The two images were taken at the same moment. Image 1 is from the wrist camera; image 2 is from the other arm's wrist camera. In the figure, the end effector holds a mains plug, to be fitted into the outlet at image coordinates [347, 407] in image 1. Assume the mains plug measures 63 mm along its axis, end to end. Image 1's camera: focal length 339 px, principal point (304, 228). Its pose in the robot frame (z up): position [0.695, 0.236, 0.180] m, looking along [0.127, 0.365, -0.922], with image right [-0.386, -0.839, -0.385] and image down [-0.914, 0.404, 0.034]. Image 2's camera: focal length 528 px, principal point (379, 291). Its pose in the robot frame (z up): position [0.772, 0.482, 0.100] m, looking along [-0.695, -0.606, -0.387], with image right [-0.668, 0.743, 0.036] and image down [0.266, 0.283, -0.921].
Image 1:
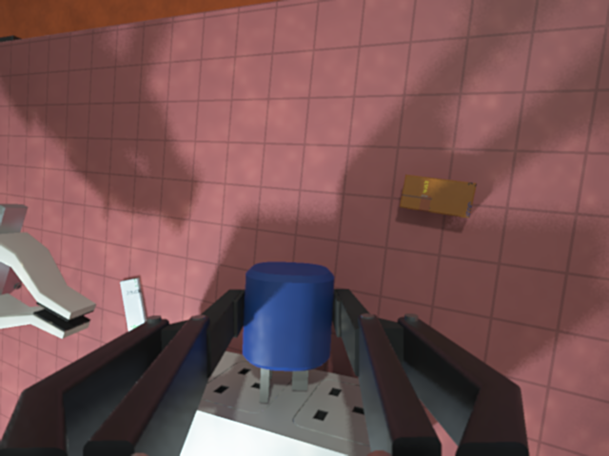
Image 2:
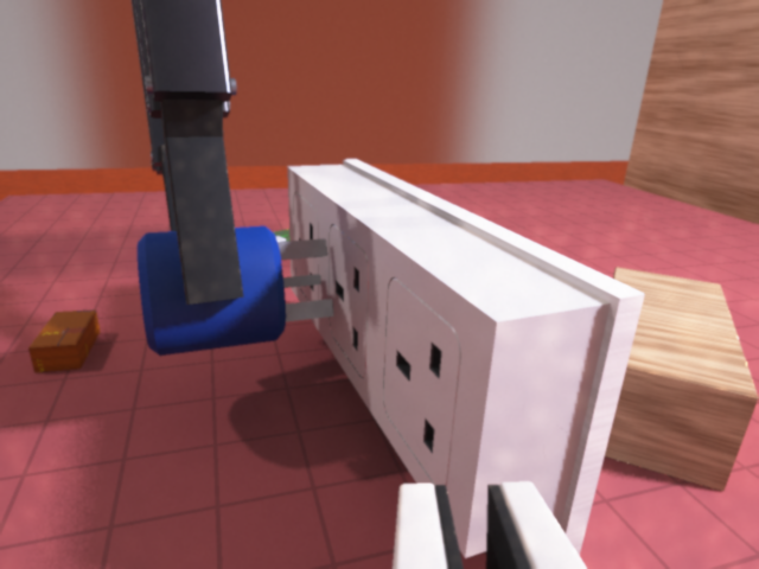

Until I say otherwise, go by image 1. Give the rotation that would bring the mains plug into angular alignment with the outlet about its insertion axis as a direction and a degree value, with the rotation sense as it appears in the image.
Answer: clockwise 23 deg
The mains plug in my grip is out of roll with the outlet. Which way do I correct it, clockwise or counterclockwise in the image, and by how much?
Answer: Clockwise, by 23°.
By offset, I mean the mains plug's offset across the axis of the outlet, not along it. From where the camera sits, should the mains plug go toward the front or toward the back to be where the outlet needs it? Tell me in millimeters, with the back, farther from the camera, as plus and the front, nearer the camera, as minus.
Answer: -11.9 mm
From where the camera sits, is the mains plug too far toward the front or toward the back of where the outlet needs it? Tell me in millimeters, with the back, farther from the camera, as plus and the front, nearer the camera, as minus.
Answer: +11.9 mm
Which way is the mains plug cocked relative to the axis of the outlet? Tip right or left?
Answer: left
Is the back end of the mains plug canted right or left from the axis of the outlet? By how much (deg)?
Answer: 2° right
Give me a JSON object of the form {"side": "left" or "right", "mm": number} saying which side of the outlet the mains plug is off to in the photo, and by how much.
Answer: {"side": "left", "mm": 31.0}
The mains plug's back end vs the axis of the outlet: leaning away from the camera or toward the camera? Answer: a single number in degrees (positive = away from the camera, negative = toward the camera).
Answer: -1
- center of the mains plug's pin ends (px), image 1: (284, 388)
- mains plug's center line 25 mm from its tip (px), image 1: (287, 340)
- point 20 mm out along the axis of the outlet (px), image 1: (348, 366)
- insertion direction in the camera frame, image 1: [-0.02, 1.00, 0.04]
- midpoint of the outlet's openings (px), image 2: (305, 250)
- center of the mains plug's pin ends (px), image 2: (323, 278)
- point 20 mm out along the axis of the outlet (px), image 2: (259, 255)
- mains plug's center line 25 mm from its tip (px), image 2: (257, 285)
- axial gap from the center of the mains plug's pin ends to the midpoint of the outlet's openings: 2.0 mm
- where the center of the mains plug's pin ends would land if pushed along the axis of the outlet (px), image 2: (328, 278)
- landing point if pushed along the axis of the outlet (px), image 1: (284, 391)
